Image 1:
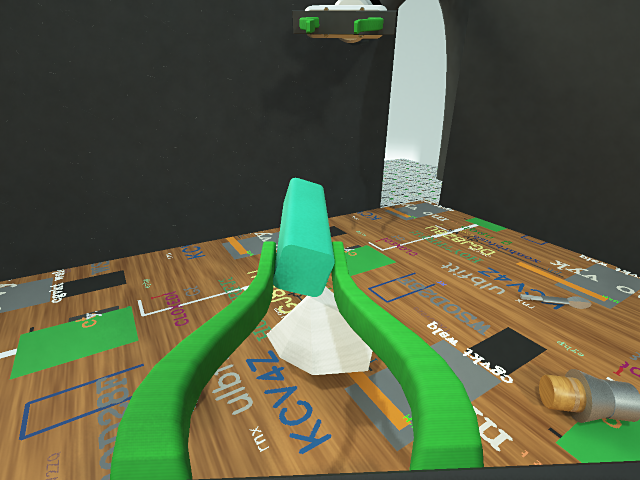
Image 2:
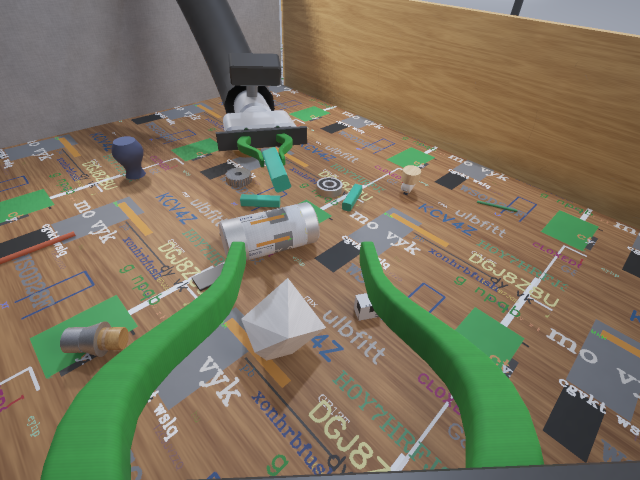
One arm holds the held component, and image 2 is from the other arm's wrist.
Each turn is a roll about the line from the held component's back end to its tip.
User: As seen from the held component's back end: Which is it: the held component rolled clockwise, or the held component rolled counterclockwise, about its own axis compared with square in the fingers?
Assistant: clockwise
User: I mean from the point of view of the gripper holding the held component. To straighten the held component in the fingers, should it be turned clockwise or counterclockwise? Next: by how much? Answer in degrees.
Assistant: 17 degrees counterclockwise
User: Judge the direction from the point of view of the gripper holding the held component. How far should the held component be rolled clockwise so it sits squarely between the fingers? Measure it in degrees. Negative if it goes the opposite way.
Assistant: -17
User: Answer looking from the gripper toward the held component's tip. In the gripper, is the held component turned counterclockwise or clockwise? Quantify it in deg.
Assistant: 17 degrees clockwise
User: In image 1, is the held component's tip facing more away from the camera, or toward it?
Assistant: away
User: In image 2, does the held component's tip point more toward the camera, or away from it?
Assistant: toward
